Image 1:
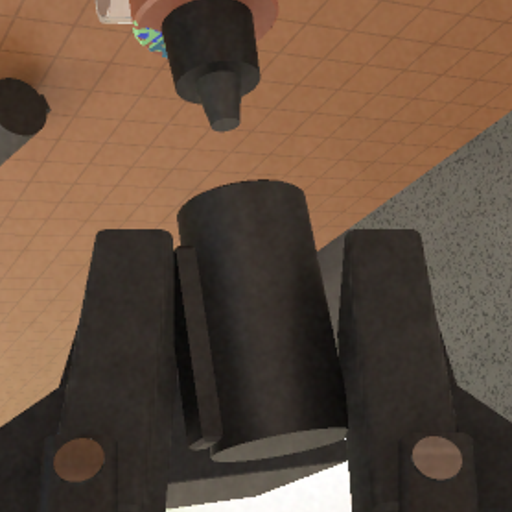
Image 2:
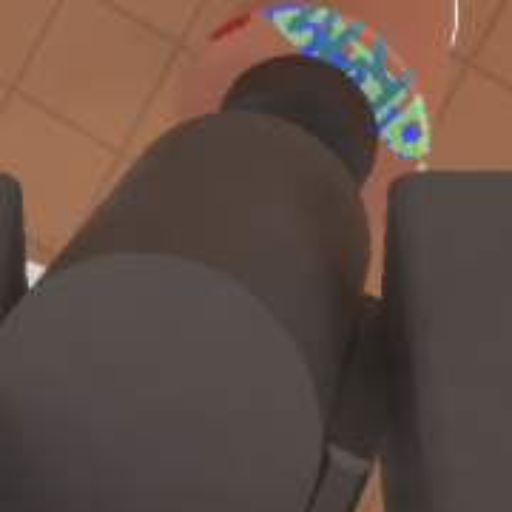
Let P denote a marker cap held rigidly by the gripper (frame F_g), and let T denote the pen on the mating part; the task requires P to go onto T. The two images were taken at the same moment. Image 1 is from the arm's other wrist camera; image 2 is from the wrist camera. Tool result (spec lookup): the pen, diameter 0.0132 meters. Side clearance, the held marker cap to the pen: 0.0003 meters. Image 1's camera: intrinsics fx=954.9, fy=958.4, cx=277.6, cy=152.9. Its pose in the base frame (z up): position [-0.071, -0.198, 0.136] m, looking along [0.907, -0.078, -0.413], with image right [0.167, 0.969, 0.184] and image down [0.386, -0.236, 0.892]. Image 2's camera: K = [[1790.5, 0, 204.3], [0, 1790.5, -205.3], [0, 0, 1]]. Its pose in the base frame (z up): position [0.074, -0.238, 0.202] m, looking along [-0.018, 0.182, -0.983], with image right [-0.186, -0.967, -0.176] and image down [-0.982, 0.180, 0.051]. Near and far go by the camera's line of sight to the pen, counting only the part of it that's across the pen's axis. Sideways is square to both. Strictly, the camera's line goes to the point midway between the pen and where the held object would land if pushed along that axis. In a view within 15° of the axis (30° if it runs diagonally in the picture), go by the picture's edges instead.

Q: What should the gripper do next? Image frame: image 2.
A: It's lined up and straight, so push it straight on.
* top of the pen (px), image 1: x=225, y=124
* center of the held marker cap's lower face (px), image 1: x=241, y=206
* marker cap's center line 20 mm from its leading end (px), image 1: x=267, y=357
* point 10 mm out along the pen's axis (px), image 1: x=238, y=192
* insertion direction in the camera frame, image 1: [-0.18, -0.89, 0.41]
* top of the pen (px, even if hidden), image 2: x=267, y=189
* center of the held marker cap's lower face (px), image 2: x=240, y=239
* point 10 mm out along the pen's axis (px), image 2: x=246, y=230
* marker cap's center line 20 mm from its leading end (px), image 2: x=185, y=349
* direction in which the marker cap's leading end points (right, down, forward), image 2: [0.17, -0.05, 0.98]
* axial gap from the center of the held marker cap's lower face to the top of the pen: 12.0 mm
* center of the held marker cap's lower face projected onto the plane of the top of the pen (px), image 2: x=267, y=189
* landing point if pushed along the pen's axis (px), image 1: x=226, y=125

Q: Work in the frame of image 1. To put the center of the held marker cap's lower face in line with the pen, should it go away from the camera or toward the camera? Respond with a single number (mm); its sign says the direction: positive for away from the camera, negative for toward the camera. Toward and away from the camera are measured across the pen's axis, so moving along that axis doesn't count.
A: 0.0
